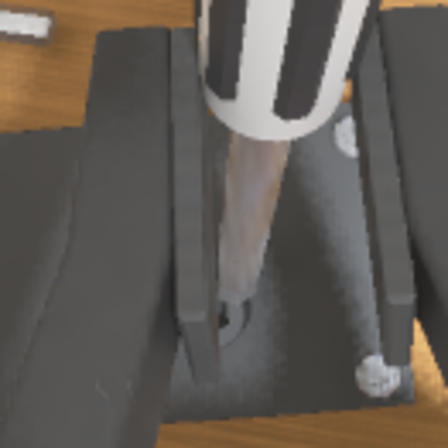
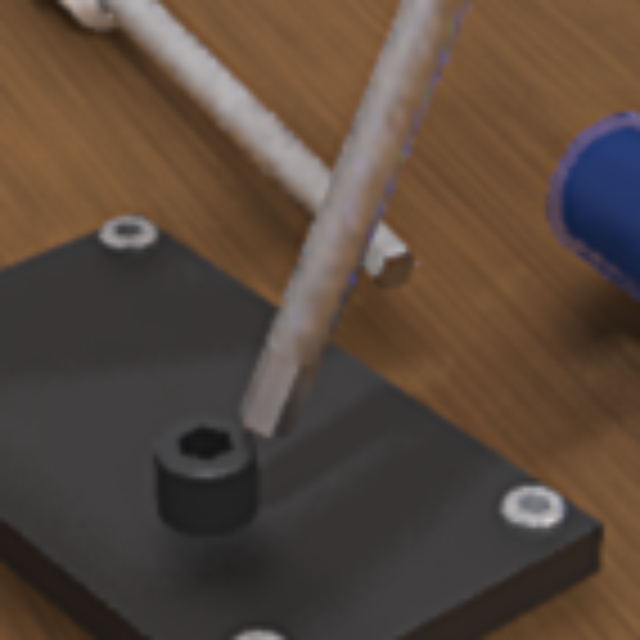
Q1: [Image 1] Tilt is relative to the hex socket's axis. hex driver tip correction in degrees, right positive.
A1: 8
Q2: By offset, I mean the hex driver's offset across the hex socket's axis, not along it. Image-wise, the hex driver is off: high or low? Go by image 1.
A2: High
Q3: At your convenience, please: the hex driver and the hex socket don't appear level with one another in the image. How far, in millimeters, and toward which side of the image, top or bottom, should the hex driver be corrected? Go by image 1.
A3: Toward the bottom, 4.8 mm
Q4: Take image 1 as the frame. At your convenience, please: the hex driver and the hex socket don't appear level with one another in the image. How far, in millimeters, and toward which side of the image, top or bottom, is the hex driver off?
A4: Toward the top, 4.8 mm
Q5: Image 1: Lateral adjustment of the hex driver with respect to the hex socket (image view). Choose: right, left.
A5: Left
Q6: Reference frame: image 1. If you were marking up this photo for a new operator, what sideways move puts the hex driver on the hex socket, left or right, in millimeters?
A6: Left, 4.3 mm
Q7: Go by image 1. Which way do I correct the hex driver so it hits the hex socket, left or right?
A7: left
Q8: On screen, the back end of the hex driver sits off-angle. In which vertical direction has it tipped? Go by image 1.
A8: Up
